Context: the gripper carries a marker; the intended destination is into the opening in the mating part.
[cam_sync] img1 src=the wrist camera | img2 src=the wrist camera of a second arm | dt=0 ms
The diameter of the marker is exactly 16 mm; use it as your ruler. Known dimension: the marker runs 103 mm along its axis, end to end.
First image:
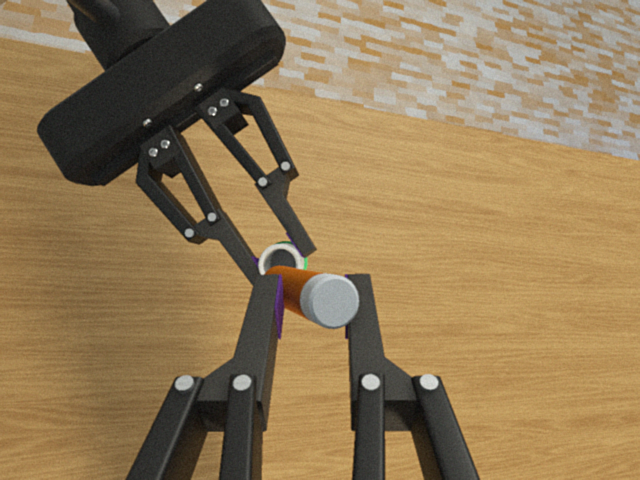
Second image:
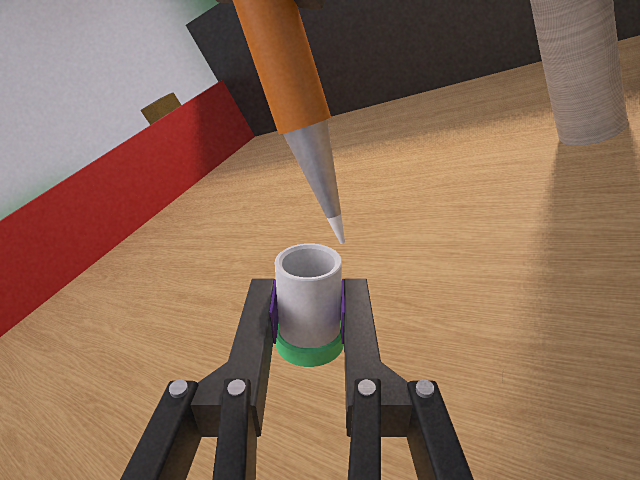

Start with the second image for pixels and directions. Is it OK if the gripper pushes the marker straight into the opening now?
No. Tilt the marker's rear end 18 deg right and 13 deg towards the camera, pivoting on its leading end. Move the marker 11 mm left. Then slide it straight in.
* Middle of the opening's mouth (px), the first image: [279, 264]
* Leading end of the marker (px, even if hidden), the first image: [260, 278]
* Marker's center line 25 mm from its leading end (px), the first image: [272, 282]
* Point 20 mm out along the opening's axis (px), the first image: [274, 267]
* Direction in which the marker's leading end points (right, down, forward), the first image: [-0.36, 0.00, 0.93]
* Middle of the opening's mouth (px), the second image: [308, 260]
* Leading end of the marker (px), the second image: [342, 242]
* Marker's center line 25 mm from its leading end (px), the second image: [318, 167]
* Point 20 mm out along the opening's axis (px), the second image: [307, 204]
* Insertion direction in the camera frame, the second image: [-0.01, 0.85, 0.52]
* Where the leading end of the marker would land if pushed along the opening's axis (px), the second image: [342, 260]
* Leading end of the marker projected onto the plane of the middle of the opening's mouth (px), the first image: [262, 277]
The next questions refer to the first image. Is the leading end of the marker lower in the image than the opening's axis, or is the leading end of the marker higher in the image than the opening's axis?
Lower
